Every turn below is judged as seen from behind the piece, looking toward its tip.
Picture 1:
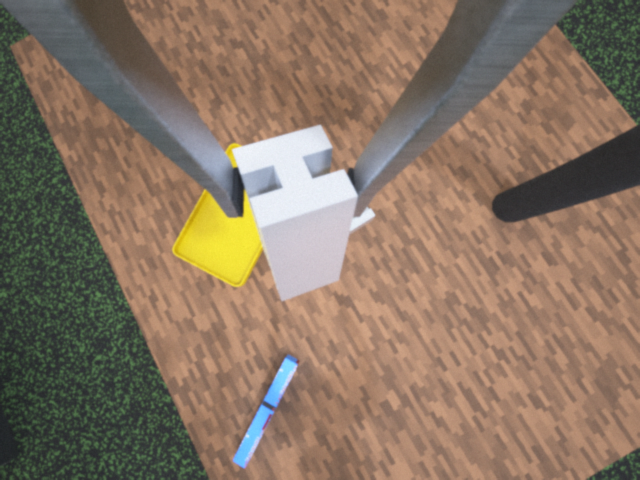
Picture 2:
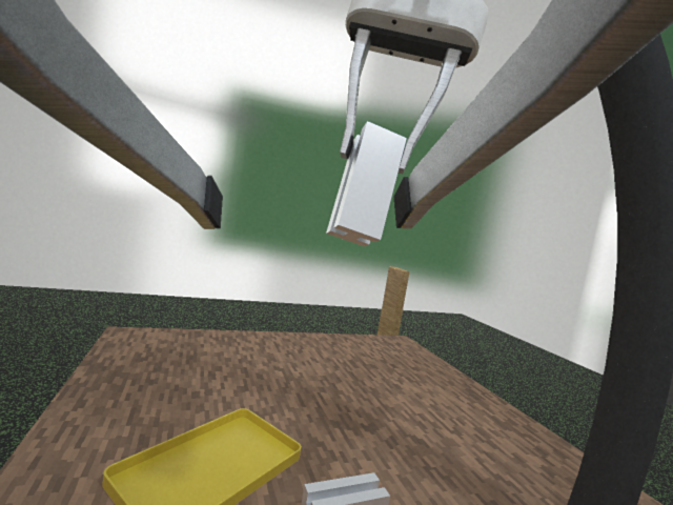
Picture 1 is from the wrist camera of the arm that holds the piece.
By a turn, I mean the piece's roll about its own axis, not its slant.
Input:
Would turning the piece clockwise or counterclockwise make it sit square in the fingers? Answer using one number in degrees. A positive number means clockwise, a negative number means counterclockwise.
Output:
19
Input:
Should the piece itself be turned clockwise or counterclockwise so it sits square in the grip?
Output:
Clockwise
